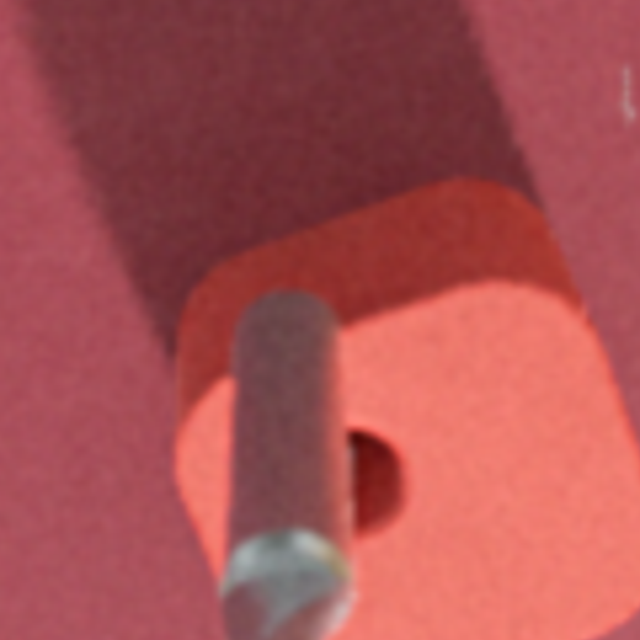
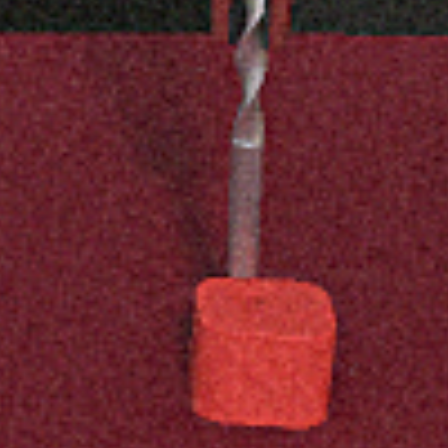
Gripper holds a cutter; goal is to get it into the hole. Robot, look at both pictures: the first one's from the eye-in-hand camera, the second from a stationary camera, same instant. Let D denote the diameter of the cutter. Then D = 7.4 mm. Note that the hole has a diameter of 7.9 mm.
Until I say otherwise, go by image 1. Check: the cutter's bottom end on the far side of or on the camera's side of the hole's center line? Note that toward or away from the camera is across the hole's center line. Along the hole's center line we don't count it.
Camera's side
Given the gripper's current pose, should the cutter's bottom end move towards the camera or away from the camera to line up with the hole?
Away
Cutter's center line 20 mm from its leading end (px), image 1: (288, 469)
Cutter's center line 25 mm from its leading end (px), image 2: (245, 178)
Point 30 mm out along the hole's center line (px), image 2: (257, 178)
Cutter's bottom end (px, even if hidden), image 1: (288, 335)
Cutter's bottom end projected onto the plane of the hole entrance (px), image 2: (241, 275)
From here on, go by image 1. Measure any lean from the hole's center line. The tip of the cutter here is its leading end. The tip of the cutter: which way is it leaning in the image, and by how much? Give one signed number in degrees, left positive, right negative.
-2°
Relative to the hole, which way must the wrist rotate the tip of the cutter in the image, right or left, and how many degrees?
Left, 2 degrees
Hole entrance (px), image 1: (349, 482)
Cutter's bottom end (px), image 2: (241, 274)
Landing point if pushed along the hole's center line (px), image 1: (287, 333)
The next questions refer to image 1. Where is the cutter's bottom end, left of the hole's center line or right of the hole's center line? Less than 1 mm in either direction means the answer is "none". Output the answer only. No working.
Left
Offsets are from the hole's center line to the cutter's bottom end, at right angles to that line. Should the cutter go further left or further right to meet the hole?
right
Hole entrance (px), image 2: (245, 298)
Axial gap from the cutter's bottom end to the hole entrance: 0 mm
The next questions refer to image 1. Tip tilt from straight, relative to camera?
3° toward the camera.
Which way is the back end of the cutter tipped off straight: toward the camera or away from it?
The back end is tipped away from the camera.
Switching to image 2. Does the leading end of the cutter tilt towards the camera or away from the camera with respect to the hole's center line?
Away
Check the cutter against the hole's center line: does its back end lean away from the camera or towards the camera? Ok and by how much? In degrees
2 degrees towards
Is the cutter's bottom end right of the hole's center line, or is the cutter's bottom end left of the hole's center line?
Left
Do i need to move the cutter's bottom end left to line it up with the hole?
No
